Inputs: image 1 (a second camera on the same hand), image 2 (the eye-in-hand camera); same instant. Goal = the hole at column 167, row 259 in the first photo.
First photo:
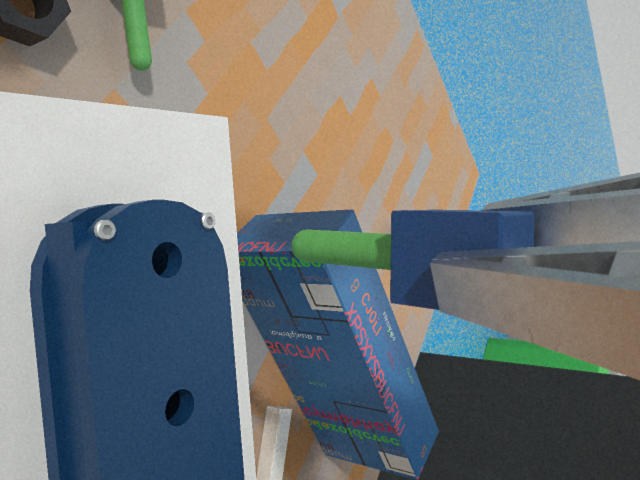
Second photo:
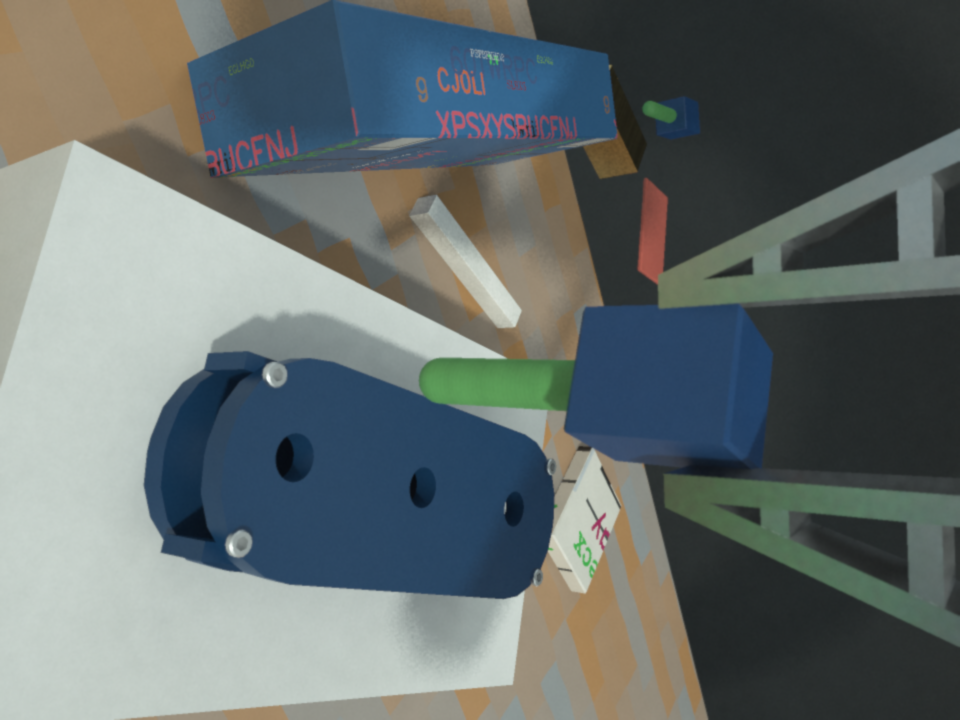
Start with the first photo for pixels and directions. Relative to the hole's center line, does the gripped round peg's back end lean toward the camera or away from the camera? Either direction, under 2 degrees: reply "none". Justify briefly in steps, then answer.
Leading end at [295, 244]
30 mm back along its center line: [426, 254]
If it were straight, that would be at [428, 242]
The difference has a component of 1.6 px toward the camera
At about 2.58 px/mm, that's 1.6 / 2.58 = 0.6 mm
Its back end leans asin(0.6 / 30) = 1° that way, so its leading end points away from the camera
Answer: none
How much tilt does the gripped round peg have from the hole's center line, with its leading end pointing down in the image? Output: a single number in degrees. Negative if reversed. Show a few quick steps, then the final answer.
Leading end at [295, 244]
30 mm back along its center line: [426, 254]
If it were straight, that would be at [428, 242]
The difference has a component of 11.7 px down in the image
At about 5.78 px/mm, that's 11.7 / 5.78 = 2.0 mm
Its back end leans asin(2.0 / 30) = 4° that way, so its leading end points up in the image
Answer: -4
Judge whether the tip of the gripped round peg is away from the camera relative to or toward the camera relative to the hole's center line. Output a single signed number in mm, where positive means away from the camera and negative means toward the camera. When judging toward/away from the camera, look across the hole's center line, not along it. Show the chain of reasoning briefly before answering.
The first photo: leading end at [295, 244], hole at [167, 259]
The second photo: leading end at [423, 379], hole at [295, 457]
Let g be the gap along the axis, d the offset away from the first photo's camera, and s the offset downward in the first photo
s ≈ -3.1 mm
In the first photo it looks 25.3 mm out along the axis: 0.6 g + 0.8 d + 0.02 s = 25.3
In the second photo it looks -12.4 mm across the axis (down is positive): -0.97 d + 0.23 s = -12.4
Solving: g = 26.2 mm, d = 12.0 mm
Answer: +12.0
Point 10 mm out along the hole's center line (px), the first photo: [198, 260]
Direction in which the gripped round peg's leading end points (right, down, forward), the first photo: [-0.79, -0.04, 0.61]
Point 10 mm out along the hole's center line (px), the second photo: [338, 460]
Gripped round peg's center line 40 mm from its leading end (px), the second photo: [701, 391]
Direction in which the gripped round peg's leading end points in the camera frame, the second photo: [-0.84, -0.02, 0.55]
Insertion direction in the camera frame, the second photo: [-0.81, 0.03, 0.59]
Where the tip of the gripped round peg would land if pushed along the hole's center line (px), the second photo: [301, 381]
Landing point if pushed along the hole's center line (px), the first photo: [209, 245]
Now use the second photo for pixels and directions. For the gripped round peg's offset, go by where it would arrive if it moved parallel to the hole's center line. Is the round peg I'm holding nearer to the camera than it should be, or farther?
It's farther than it should be.
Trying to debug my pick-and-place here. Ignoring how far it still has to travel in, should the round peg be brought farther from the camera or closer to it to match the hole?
Closer
